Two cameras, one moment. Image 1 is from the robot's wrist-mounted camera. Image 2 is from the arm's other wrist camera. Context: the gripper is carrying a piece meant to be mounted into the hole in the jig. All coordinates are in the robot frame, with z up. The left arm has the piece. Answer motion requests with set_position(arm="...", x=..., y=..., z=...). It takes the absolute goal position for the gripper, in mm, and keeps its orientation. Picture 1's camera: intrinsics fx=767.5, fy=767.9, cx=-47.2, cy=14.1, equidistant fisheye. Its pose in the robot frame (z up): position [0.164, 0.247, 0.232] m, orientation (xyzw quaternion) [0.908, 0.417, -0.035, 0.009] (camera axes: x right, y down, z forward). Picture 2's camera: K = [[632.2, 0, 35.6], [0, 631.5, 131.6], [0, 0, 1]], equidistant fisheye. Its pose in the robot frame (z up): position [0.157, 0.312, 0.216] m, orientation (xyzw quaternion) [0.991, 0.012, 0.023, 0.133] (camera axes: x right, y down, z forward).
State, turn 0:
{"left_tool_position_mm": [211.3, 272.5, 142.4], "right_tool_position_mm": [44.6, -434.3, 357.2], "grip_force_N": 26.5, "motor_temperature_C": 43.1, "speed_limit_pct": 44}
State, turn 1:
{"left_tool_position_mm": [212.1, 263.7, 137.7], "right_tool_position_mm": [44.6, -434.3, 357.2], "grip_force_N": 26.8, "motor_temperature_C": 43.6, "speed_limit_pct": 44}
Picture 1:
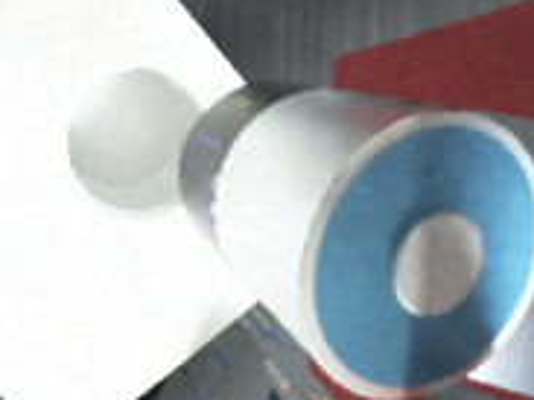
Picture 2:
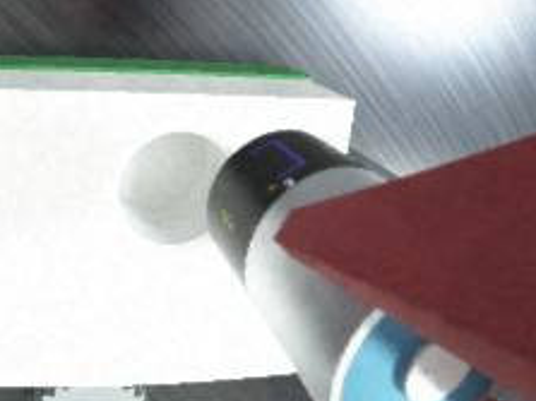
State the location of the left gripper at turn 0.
[211.3, 272.5, 142.4]
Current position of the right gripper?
[44.6, -434.3, 357.2]
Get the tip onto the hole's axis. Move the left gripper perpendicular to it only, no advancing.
set_position(arm="left", x=201.5, y=251.1, z=137.7)
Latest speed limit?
44%
